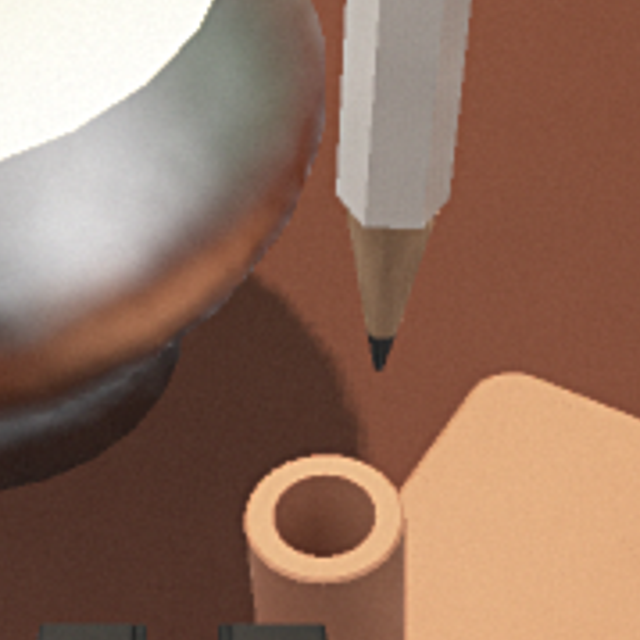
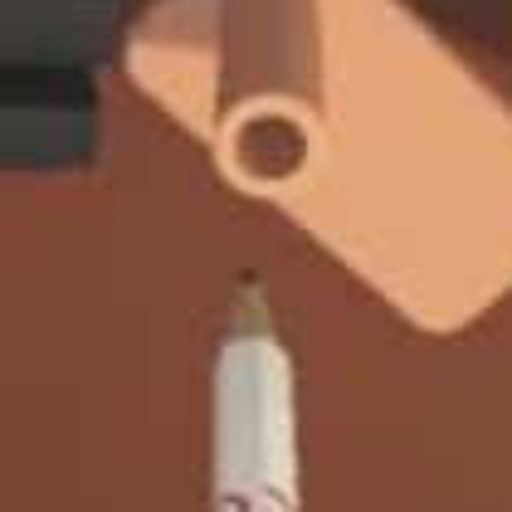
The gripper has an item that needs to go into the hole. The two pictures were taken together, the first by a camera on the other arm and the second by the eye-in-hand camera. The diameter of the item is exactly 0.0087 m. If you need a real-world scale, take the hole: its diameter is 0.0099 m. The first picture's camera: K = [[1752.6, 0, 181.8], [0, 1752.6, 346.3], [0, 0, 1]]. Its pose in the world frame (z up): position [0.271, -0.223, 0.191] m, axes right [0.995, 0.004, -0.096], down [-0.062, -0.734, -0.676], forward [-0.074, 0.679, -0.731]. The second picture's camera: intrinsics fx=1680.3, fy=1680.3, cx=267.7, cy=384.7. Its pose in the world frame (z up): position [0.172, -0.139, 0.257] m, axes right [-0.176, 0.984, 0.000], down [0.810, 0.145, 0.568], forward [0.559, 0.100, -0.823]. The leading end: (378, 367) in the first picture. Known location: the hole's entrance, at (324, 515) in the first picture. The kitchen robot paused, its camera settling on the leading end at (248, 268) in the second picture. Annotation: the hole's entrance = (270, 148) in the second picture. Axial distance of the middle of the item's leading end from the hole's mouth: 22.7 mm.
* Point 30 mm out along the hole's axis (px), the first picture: (310, 296)
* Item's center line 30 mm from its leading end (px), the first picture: (401, 81)
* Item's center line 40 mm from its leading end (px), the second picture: (254, 489)
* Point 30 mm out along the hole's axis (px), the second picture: (270, 263)
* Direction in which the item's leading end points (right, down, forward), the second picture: [-0.03, -0.63, 0.78]
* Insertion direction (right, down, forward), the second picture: [0.00, -0.57, 0.82]
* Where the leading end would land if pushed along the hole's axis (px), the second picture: (250, 181)
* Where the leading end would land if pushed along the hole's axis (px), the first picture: (382, 527)
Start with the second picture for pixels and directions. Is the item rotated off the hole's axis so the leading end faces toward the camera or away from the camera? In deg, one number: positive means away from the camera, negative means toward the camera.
-5
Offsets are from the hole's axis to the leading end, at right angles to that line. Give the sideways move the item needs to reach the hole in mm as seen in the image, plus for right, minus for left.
+3 mm
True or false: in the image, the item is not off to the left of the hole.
False
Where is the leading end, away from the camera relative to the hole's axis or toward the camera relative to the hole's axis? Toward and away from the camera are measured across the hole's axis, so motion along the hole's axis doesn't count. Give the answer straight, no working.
Away
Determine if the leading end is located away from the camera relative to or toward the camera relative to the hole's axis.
Away
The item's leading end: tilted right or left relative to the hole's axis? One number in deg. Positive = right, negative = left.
-2
